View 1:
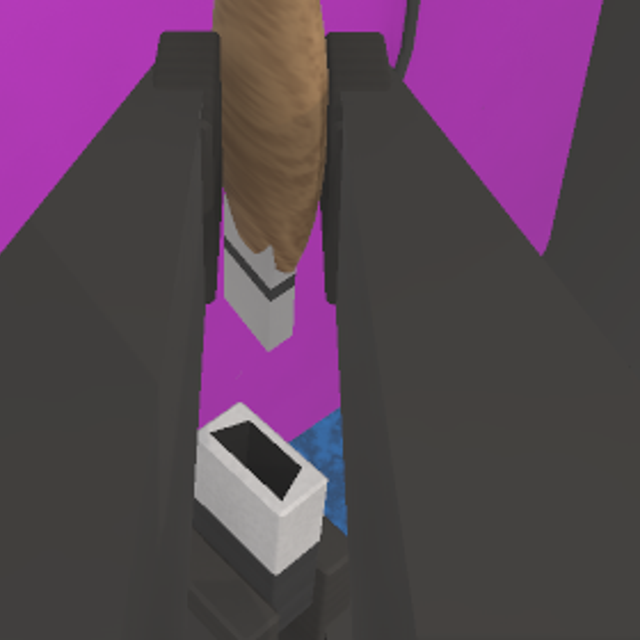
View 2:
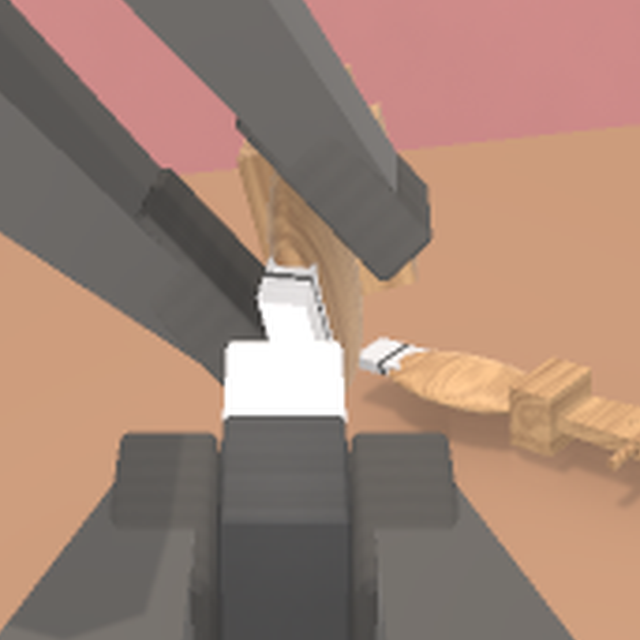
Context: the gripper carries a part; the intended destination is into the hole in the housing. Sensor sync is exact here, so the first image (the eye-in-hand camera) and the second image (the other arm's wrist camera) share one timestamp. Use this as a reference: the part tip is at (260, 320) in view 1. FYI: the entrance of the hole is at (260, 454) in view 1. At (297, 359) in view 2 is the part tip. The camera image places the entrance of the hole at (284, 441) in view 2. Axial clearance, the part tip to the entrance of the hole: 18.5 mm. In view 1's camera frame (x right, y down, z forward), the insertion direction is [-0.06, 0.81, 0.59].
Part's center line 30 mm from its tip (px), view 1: (267, 58)
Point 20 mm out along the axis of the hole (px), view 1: (270, 327)
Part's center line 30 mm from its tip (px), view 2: (319, 256)
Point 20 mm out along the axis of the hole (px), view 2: (284, 320)
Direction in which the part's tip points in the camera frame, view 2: [-0.07, 0.42, -0.91]
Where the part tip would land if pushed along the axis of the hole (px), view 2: (298, 474)
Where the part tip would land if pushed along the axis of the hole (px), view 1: (251, 436)
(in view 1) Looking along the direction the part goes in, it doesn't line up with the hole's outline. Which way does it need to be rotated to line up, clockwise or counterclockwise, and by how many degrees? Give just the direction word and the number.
counterclockwise 16
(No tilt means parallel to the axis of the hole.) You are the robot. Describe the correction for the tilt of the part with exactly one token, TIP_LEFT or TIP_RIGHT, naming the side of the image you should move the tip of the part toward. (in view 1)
TIP_LEFT
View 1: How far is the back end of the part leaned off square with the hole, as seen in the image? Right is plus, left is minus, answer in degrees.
-2°
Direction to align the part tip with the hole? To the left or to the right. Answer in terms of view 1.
Right
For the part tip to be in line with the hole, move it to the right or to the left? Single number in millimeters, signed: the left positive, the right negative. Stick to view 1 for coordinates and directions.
-1.1
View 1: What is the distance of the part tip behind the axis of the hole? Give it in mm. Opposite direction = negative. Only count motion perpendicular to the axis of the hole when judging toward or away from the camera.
2.3
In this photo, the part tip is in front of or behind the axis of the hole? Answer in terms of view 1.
Behind
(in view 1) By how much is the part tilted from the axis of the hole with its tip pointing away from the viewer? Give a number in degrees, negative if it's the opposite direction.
-8
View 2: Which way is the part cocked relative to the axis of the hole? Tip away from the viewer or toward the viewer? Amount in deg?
Toward, 7°
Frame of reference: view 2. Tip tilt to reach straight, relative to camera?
7° away from the camera.
